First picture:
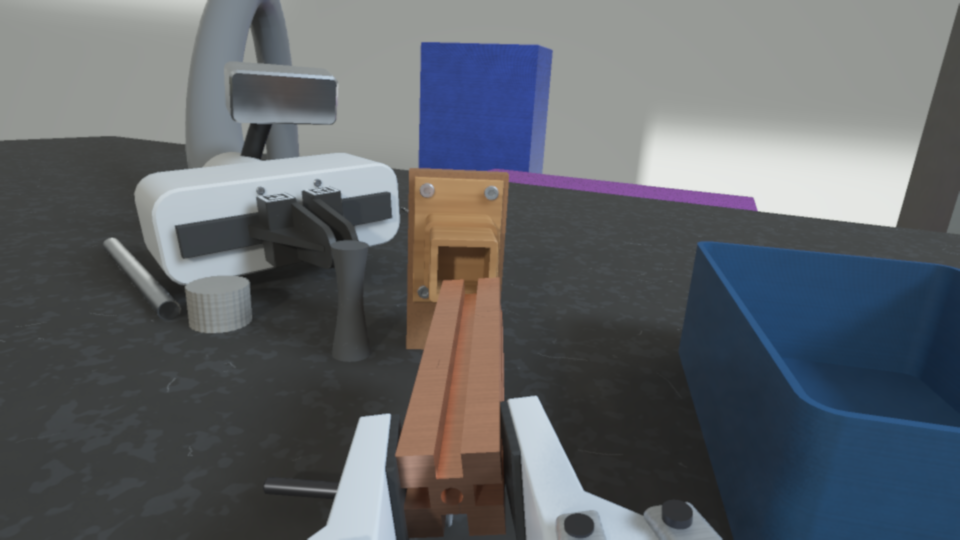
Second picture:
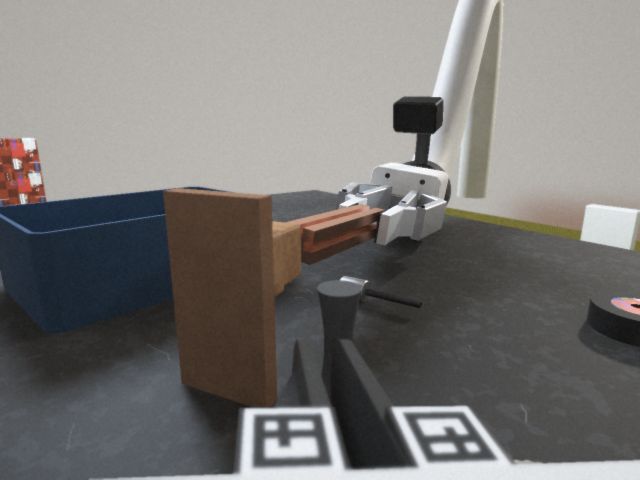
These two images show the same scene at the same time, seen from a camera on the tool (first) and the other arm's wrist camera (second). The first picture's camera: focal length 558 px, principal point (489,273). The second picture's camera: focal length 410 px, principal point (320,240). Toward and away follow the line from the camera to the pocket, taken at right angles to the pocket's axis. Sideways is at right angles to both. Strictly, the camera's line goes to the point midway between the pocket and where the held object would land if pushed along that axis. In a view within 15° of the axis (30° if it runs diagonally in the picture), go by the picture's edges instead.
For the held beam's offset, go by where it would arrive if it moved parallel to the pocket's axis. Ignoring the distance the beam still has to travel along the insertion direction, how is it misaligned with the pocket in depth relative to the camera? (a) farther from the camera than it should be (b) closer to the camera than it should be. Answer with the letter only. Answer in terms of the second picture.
a

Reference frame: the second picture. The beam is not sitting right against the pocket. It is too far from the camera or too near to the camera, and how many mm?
Too far from the camera, by 4.1 mm.

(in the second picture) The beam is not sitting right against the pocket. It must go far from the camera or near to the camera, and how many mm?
Near to the camera, by 4.1 mm.

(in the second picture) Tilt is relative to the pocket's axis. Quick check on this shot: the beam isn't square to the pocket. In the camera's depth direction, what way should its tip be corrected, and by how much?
Toward the camera, 5°

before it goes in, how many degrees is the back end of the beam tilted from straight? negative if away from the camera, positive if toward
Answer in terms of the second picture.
+5°

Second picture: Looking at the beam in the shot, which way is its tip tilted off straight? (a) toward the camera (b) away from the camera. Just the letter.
b

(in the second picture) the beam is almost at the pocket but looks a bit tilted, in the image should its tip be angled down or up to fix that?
its tip should be angled down.

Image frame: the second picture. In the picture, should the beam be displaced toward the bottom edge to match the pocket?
No

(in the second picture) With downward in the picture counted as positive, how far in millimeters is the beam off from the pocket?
+2.8 mm

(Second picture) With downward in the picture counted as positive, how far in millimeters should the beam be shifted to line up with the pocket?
-2.8 mm
